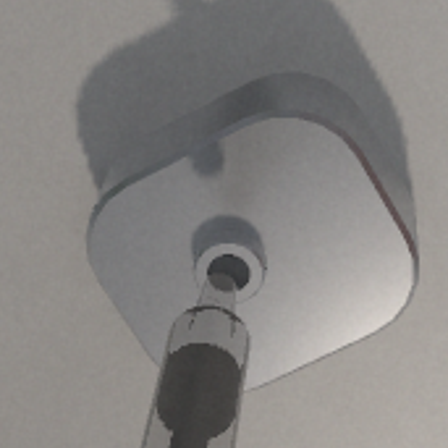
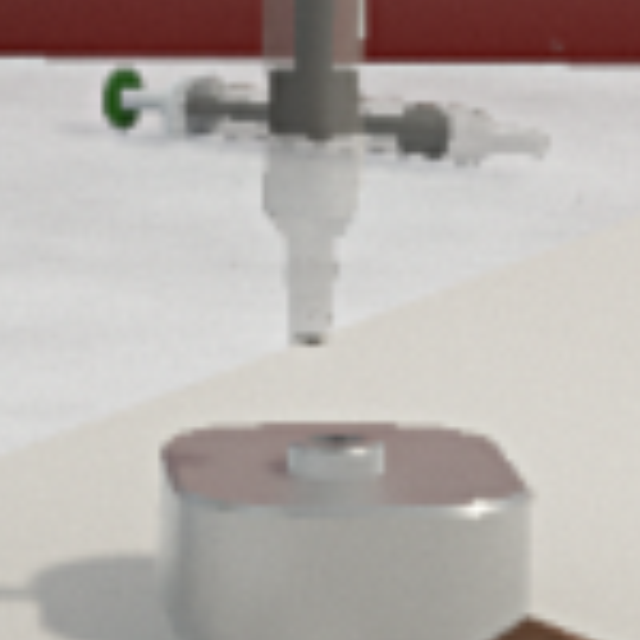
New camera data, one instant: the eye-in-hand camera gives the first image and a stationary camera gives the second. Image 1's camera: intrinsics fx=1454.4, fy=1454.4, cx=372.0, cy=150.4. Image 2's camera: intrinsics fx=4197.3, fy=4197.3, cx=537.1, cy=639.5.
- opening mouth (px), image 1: (228, 273)
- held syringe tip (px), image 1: (219, 288)
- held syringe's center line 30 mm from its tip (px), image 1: (192, 426)
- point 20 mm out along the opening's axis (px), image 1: (213, 353)
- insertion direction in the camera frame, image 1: [0.00, -0.38, 0.92]
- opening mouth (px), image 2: (336, 439)
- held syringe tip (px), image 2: (309, 340)
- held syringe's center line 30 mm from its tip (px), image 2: (314, 31)
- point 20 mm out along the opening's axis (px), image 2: (340, 237)
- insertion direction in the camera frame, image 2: [-0.03, 0.97, 0.25]
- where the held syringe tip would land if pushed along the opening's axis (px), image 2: (307, 437)
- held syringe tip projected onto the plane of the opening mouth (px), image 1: (226, 252)

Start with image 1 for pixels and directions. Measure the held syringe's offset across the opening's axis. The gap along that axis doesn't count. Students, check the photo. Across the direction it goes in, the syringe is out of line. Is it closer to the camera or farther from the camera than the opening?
Closer

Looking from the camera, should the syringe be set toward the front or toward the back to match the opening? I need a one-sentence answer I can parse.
It should be set toward the back.

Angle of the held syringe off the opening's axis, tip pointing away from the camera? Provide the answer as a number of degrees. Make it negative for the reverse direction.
0.0

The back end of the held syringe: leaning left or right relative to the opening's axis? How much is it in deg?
0.0 degrees
